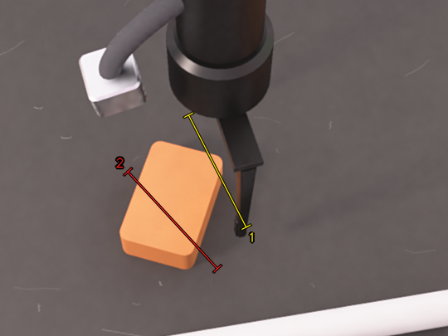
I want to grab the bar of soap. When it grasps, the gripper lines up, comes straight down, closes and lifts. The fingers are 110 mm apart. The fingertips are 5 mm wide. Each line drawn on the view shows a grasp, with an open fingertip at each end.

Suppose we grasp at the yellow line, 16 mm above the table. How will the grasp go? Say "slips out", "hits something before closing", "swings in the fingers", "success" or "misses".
slips out
